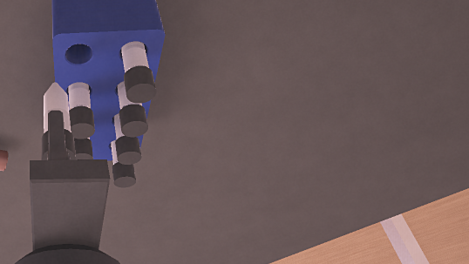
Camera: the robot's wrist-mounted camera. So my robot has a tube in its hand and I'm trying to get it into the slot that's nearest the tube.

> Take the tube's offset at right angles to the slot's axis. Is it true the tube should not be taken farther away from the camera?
Yes
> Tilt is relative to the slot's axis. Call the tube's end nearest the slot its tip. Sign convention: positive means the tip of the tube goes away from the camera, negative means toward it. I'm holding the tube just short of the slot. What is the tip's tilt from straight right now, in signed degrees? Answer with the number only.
9
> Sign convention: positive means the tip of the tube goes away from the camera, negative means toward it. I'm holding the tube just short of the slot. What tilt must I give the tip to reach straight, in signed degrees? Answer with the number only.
-9
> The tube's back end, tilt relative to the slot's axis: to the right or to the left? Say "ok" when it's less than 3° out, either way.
ok
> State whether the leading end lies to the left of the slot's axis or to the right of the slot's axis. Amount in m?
left, 0.0120 m
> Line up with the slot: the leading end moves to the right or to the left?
right
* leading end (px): (54, 84)
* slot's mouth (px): (79, 55)
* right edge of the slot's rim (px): (92, 54)
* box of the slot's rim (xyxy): [65, 44, 92, 64]
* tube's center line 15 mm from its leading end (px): (56, 105)
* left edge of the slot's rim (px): (65, 55)
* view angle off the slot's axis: 43°
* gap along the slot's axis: 0.0158 m
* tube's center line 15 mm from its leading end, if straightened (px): (55, 109)
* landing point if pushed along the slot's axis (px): (54, 60)
